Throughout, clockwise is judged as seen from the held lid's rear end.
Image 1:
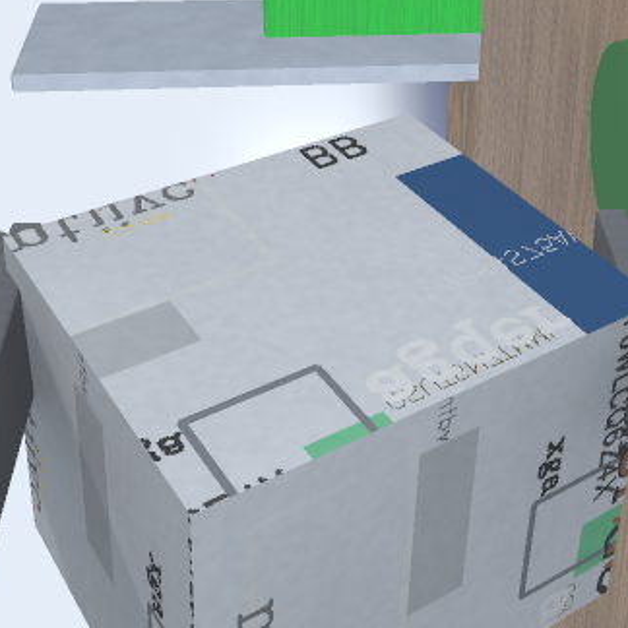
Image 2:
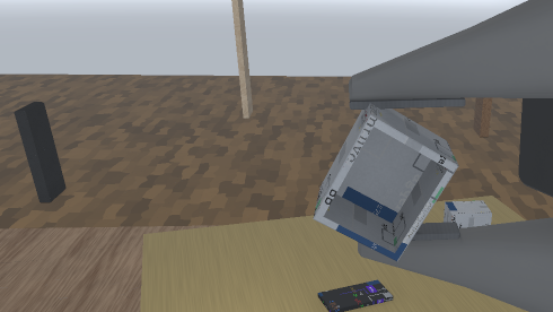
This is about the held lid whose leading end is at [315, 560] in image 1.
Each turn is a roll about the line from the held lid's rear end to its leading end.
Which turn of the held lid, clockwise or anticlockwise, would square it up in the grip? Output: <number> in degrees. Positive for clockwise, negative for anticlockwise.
31
